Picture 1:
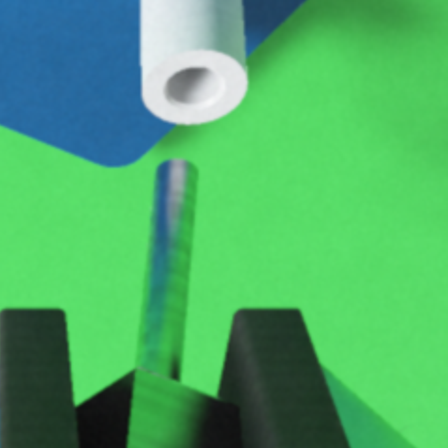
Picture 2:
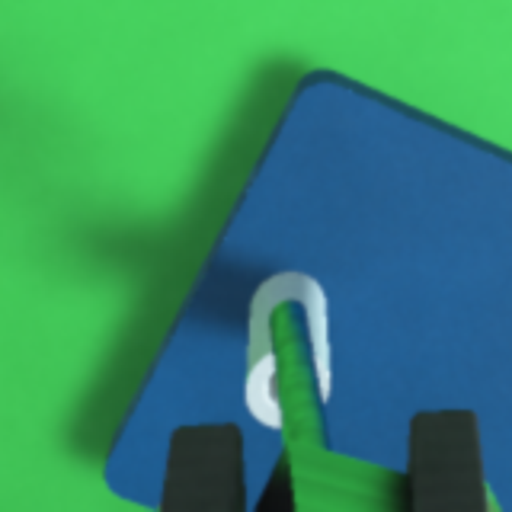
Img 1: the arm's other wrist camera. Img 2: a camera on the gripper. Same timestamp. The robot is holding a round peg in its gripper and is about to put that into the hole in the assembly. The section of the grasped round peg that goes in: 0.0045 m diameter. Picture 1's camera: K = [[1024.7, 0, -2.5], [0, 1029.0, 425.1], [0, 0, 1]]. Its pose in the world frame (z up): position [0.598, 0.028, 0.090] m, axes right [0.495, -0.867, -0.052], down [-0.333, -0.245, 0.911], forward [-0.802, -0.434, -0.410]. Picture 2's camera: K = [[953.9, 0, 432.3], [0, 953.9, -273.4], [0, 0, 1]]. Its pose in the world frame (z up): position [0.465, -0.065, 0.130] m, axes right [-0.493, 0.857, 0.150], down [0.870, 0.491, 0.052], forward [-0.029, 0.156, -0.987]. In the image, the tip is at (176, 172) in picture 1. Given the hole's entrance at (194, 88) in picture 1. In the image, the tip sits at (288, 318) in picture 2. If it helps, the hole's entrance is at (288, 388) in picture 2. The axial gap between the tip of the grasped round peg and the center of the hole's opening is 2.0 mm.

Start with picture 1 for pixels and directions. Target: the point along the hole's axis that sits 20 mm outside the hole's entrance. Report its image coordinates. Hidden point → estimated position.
(200, 266)
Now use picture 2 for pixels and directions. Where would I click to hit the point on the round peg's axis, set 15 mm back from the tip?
(302, 414)
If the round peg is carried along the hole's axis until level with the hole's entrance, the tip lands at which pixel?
(288, 306)
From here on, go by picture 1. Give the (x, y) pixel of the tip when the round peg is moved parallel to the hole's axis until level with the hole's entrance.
(176, 157)
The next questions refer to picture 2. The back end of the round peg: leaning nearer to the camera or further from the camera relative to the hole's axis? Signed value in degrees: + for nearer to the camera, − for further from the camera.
-0.2
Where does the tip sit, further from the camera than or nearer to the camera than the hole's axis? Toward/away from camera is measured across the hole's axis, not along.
Nearer
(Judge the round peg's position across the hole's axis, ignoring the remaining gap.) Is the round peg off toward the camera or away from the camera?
toward the camera
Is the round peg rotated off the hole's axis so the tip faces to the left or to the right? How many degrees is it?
Left, 5.5 degrees
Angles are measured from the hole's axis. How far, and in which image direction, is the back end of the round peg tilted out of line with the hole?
5.5° to the right
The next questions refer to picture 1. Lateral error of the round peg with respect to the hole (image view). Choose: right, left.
Left
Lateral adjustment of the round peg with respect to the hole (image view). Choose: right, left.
Right
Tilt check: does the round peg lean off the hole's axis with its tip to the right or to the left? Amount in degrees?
Right, 5.4 degrees
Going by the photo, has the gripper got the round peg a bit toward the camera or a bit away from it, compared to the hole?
A bit away from the camera, 9.9 mm.
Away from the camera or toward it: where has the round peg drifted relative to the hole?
Away from it
